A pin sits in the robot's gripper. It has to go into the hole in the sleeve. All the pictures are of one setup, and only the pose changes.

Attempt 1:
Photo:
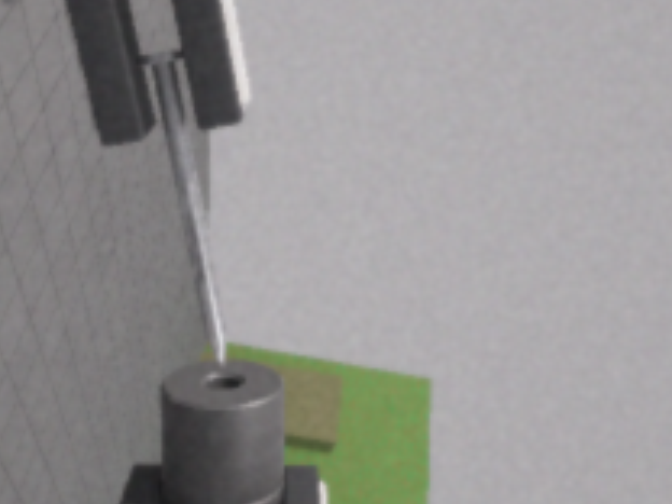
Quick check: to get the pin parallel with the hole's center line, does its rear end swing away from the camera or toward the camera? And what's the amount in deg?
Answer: Toward, 1°
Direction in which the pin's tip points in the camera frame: [0.17, 0.97, 0.17]

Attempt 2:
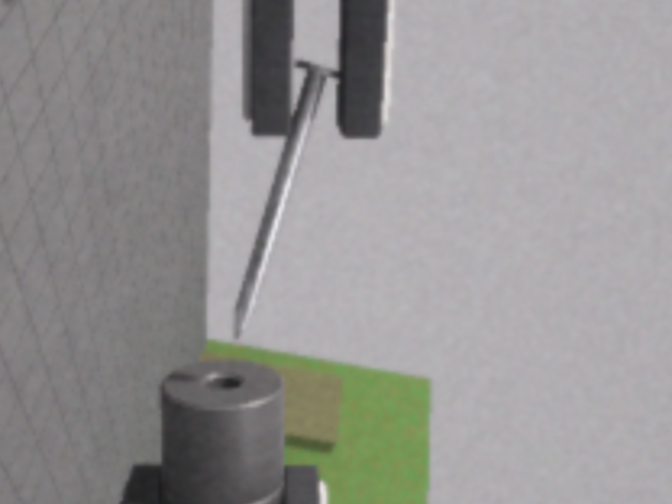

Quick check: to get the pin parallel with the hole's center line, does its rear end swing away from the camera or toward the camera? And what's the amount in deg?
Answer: Away, 2°
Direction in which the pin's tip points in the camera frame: [-0.29, 0.94, 0.18]

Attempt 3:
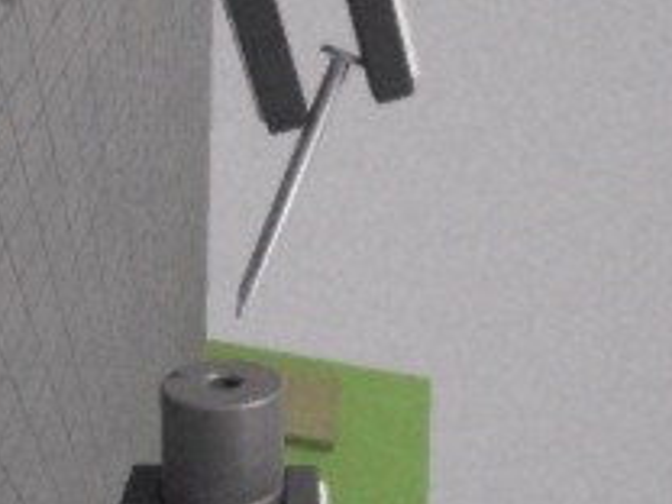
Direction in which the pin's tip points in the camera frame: [-0.37, 0.92, 0.15]

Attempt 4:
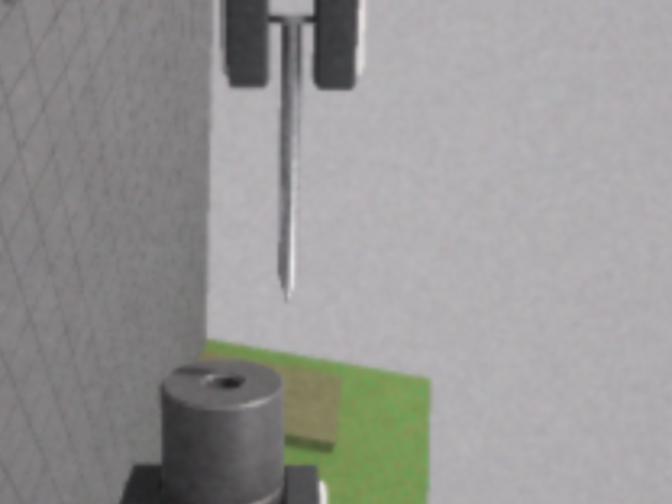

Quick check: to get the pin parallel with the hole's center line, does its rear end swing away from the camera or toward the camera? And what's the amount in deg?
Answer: 0°
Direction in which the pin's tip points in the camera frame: [-0.01, 0.98, 0.18]

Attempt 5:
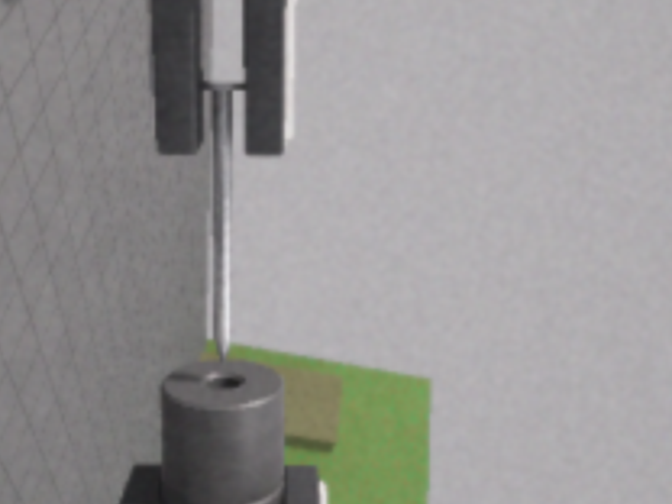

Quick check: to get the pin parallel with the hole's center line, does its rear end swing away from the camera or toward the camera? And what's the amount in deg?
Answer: 0°
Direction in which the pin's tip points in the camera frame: [-0.01, 0.98, 0.18]
